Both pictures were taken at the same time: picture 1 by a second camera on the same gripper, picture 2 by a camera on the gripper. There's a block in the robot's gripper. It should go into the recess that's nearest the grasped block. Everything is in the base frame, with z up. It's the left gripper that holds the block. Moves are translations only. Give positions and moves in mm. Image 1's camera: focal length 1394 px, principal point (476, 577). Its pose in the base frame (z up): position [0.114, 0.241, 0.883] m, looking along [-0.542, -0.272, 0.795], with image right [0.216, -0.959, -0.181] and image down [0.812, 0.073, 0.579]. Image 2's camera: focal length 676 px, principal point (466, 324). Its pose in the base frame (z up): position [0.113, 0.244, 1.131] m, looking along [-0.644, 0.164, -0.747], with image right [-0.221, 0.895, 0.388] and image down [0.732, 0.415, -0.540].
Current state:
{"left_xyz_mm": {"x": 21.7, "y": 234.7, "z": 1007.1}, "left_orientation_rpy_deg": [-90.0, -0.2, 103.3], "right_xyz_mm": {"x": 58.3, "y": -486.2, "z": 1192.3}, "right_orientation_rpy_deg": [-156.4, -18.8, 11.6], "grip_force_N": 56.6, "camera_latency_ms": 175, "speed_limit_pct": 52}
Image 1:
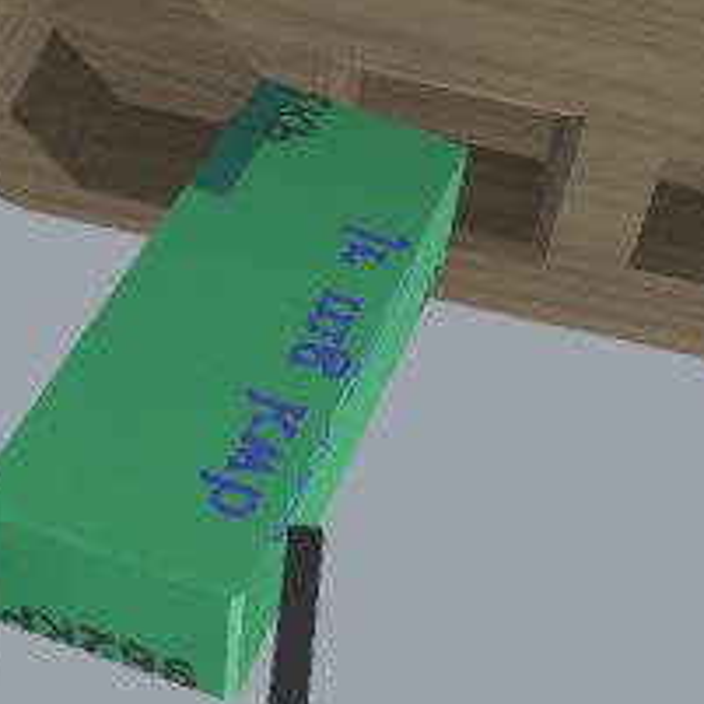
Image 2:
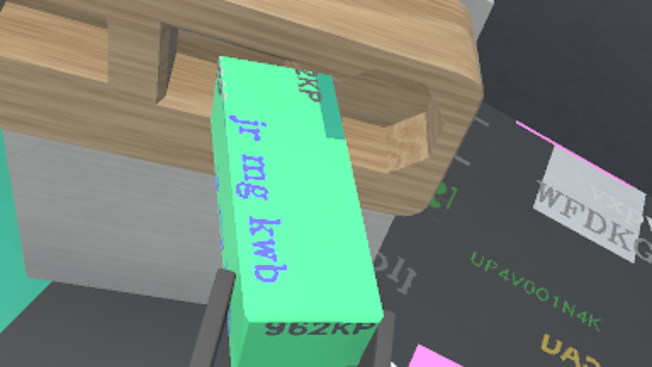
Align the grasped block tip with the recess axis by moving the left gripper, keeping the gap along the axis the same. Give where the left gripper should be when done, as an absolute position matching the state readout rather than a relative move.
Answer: {"x": 25.5, "y": 223.9, "z": 1005.1}
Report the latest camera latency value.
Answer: 175 ms
